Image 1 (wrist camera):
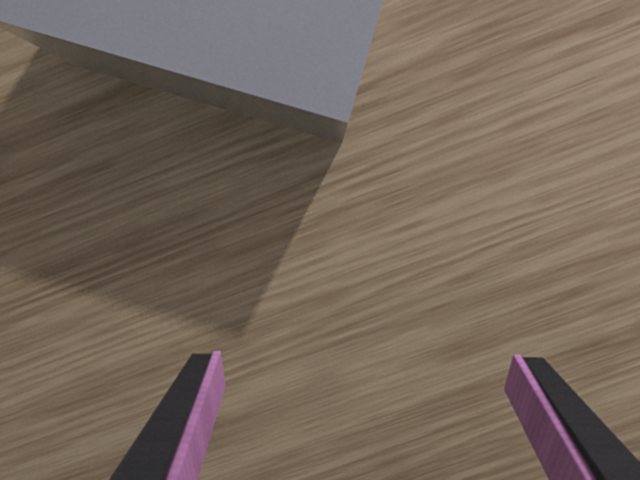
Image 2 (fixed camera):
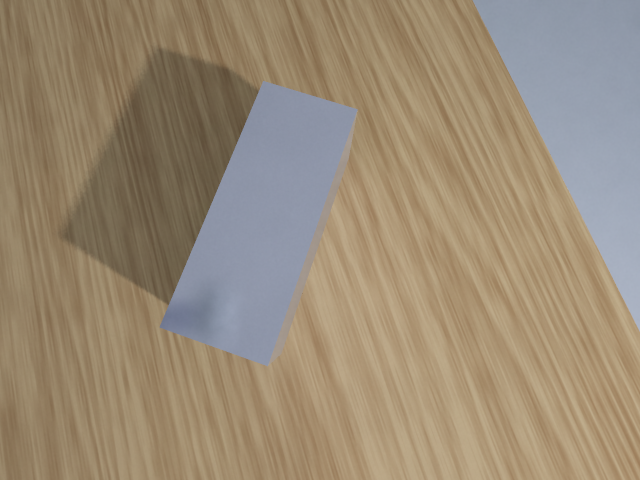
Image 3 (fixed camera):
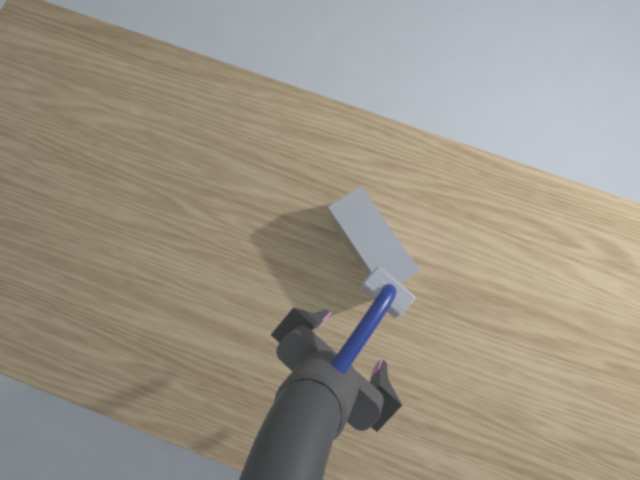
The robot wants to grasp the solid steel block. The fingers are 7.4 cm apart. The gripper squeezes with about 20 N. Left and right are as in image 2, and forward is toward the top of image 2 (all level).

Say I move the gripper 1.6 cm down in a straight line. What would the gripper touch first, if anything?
Nothing
